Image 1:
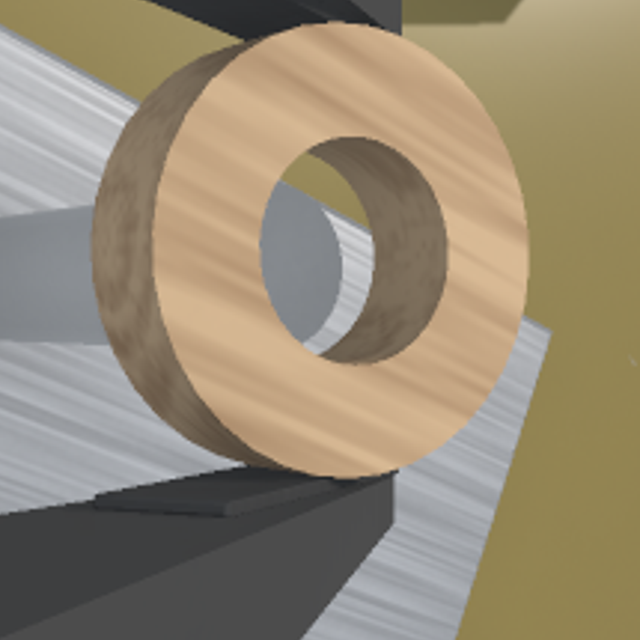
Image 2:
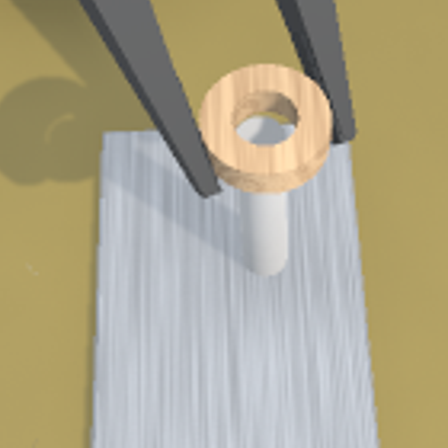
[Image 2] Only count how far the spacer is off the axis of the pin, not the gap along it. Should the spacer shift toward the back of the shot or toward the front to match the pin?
Toward the back
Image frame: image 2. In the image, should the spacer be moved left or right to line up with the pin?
Left
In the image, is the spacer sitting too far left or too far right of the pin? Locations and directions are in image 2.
Right
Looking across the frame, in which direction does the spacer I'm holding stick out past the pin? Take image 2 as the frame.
To the right.
